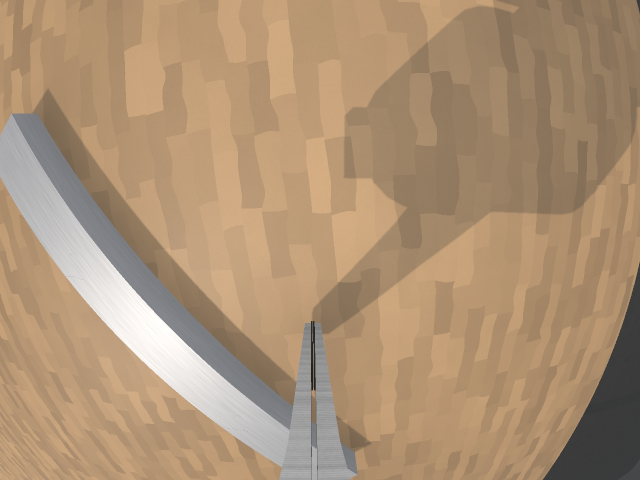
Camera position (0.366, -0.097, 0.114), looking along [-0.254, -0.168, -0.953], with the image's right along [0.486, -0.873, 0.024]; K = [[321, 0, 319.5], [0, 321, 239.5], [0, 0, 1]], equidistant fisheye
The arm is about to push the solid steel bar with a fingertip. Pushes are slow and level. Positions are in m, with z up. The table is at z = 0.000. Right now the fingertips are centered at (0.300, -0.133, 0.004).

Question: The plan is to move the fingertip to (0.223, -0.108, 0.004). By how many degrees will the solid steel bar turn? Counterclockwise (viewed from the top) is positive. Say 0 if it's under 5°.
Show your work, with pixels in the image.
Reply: The push goes from (312, 333) to (200, 413).
In the image, it goes mostly left.
The center of mass is at (170, 341). Projected to the push's height, it's at (173, 336).
The push's line passes below the center of mass.
Pushing left, below the center of mass, turns it clockwise.
Answer: -21

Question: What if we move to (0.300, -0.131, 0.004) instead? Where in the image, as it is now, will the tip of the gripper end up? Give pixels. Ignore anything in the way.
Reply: (308, 332)

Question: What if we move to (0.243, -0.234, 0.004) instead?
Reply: (414, 456)
